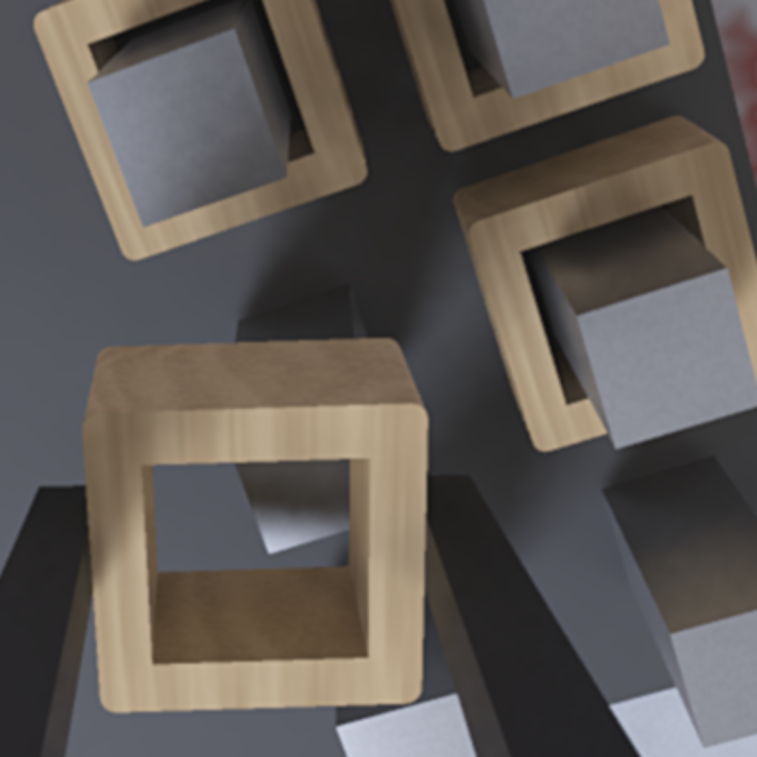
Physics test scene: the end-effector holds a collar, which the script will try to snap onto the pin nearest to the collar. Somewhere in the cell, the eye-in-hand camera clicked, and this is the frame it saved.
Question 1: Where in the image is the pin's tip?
(313, 471)
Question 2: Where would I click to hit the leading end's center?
(251, 481)
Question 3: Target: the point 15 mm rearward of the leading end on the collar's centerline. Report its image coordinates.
(256, 544)
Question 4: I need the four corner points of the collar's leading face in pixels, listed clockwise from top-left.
(96, 346), (400, 336), (396, 606), (112, 615)
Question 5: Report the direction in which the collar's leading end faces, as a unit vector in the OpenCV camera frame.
[-0.01, -0.35, 0.94]
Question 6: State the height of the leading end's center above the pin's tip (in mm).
7.5 mm
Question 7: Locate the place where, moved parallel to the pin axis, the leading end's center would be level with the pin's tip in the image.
(253, 454)
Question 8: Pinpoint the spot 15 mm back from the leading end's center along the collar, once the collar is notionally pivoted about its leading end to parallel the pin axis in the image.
(245, 543)
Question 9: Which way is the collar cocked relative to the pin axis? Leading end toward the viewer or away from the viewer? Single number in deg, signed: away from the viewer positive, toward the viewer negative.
0
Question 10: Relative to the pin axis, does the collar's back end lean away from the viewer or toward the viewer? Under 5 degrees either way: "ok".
ok
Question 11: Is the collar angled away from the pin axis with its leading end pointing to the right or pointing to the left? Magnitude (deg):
left, 4 degrees
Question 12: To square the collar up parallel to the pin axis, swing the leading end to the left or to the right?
right
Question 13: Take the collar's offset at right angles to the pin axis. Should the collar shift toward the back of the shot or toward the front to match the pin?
Toward the back
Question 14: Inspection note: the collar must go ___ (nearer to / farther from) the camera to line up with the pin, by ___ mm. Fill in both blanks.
Farther from, 1.8 mm
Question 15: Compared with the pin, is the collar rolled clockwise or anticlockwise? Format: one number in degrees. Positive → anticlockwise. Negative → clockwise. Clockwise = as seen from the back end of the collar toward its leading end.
-18
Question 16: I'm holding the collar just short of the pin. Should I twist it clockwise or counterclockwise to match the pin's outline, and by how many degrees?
Counterclockwise, 18 degrees.
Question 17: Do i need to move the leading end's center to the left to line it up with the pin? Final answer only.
no
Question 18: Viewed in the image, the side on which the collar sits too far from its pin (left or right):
Left
